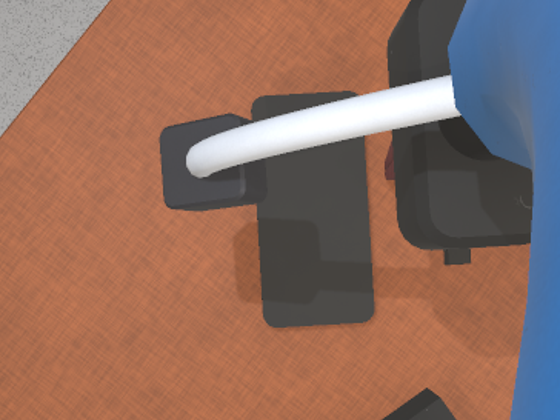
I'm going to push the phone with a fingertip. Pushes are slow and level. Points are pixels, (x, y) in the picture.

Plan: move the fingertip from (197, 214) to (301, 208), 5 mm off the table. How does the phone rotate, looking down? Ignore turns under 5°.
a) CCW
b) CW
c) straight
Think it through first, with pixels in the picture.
In the picture, it goes mostly right.
The center of mass is at (312, 209).
The push's line passes through the center of mass.
Pushing right, through the center of mass, slides it with almost no turn.
Answer: c
